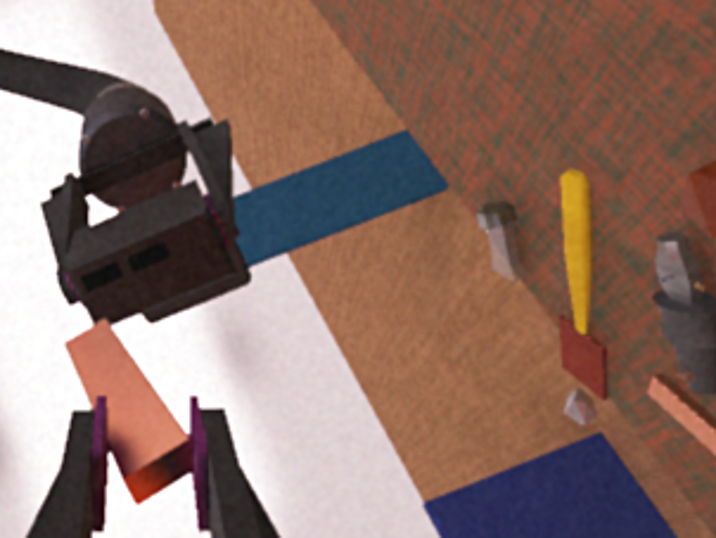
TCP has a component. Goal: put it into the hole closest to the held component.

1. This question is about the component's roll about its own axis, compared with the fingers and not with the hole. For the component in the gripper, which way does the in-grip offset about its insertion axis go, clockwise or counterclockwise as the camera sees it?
counterclockwise
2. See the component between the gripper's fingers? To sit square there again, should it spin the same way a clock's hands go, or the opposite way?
It should spin the same way as a clock's hands, by 25°.
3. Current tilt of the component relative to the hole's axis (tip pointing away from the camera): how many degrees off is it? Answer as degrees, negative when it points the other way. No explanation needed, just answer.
8
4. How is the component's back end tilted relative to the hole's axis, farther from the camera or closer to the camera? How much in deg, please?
closer, 8°
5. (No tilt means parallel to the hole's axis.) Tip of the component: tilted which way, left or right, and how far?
13° to the left
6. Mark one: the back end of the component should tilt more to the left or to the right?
left
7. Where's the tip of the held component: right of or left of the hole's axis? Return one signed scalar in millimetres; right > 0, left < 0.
-1
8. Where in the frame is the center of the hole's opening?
(102, 276)
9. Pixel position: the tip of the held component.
(89, 339)
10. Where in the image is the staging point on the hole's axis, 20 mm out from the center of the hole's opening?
(99, 297)
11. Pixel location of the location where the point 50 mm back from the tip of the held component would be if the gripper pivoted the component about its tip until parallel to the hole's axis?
(73, 442)
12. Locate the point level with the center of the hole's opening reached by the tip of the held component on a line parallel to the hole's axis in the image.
(99, 273)
